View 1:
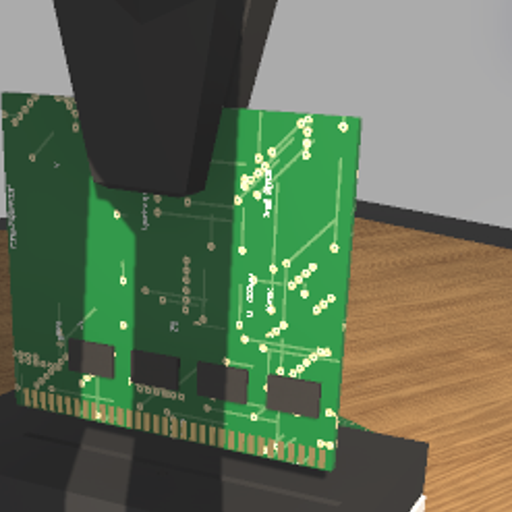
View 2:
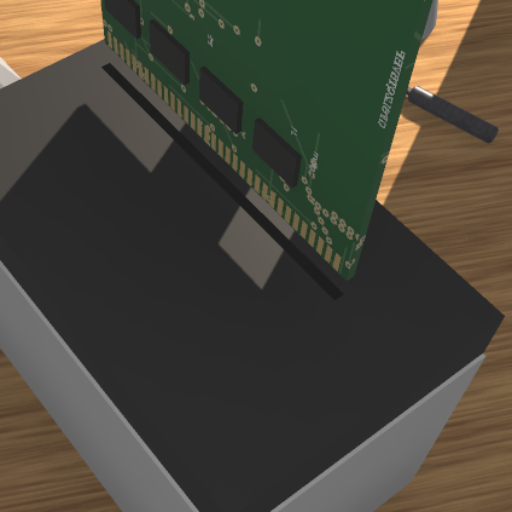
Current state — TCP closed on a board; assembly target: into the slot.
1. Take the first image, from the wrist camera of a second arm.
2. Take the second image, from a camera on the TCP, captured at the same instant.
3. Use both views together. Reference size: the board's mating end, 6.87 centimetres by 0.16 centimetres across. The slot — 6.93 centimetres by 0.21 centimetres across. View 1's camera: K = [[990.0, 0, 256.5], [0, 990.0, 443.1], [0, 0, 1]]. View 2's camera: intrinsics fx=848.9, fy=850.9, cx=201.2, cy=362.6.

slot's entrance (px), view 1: (171, 466)
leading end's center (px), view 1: (165, 435)
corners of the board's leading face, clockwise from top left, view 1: (21, 406), (26, 403), (327, 467), (324, 470)
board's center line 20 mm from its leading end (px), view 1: (166, 334)
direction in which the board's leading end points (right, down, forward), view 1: [-0.04, 0.93, 0.37]
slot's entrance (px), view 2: (212, 170)
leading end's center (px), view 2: (218, 150)
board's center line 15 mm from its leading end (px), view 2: (221, 82)
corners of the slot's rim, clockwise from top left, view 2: (103, 69), (112, 65), (340, 290), (331, 297)
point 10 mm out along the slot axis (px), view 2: (213, 130)
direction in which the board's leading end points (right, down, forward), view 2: [-0.01, 0.50, 0.86]
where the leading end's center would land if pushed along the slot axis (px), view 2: (217, 175)
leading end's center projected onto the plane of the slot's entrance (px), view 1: (165, 465)
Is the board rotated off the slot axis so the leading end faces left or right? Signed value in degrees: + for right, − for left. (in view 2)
0
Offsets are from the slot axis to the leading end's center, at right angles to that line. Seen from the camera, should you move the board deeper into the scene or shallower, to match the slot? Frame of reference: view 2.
Deeper
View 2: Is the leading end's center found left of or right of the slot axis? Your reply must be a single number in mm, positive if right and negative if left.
1.0
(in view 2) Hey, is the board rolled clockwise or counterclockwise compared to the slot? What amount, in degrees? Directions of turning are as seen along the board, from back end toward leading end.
0 degrees
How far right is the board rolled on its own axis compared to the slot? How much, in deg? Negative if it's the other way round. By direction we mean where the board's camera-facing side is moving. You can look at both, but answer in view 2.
0
